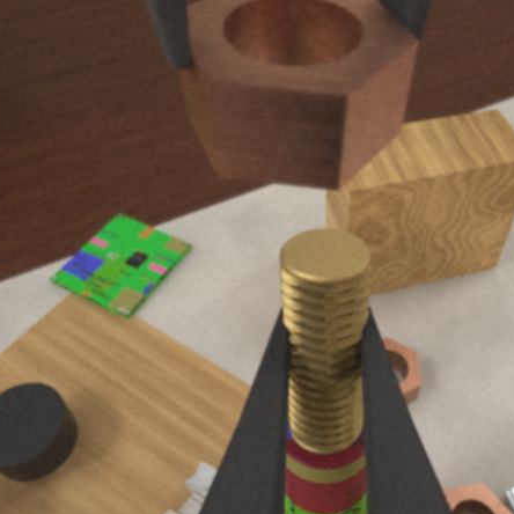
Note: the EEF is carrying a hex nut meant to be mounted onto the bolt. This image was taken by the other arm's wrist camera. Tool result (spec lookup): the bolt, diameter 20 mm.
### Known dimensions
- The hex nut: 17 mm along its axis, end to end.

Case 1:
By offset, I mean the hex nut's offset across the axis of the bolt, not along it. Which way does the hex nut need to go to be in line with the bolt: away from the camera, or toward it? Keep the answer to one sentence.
It needs to go away from the camera.
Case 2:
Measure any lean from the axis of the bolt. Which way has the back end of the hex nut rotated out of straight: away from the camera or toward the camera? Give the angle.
Toward the camera, 15°
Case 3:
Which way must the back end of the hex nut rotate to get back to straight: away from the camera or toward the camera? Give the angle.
Away from the camera, 15°
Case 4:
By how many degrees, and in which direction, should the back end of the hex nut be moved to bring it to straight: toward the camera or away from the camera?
15°, away from the camera
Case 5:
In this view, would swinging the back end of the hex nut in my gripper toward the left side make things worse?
No
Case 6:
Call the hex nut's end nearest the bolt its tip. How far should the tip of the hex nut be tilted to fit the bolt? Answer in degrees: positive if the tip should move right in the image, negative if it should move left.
+3°
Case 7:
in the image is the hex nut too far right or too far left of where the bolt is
too far left
